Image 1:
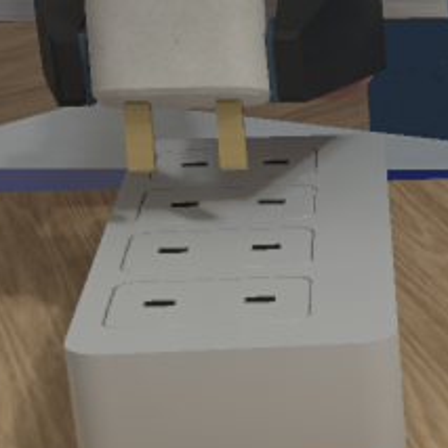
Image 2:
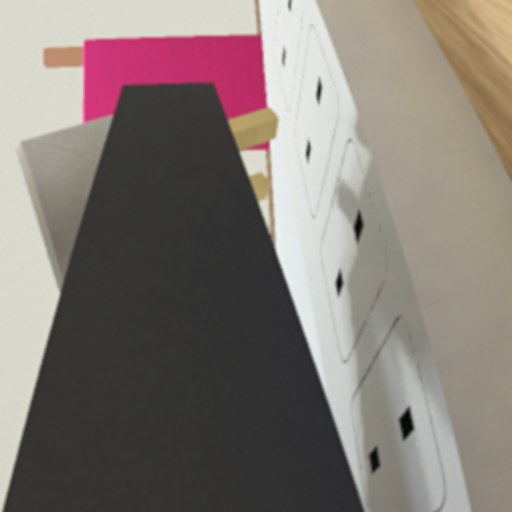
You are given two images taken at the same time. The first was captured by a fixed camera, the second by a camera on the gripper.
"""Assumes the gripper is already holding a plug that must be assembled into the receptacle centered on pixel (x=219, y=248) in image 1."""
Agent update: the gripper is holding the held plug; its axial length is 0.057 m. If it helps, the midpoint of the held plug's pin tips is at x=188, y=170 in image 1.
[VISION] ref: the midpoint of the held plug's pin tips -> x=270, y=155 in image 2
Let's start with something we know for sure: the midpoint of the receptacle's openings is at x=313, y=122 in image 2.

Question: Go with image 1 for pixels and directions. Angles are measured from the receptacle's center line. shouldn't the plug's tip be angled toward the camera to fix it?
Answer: no
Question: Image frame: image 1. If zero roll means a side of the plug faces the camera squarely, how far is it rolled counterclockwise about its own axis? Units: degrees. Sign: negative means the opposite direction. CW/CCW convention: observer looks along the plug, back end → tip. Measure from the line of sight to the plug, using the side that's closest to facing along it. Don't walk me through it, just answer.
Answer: -6.5
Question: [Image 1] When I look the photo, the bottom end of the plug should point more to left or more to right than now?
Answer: right
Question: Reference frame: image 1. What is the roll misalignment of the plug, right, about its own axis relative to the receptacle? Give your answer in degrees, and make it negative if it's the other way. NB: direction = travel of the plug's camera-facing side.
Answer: -1.7
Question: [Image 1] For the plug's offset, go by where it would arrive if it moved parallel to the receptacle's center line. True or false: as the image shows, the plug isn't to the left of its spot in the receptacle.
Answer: False
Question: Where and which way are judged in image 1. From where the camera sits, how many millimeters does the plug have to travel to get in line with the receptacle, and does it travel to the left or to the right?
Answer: 5.4 mm, to the right
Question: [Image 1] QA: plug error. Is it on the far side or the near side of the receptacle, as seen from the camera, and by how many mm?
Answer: Far side, 18.8 mm
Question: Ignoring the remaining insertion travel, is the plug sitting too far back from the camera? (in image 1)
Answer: Yes.
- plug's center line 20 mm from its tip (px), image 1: x=182, y=89
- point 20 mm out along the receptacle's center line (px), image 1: x=211, y=168
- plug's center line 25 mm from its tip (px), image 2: x=173, y=187
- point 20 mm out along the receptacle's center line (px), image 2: x=240, y=124
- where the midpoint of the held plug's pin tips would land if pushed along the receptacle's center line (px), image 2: x=331, y=152
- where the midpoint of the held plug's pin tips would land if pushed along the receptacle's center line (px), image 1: x=195, y=230
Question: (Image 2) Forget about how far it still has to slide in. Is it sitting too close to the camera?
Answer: Yes
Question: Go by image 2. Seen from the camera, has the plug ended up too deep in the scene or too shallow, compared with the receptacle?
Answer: Too shallow
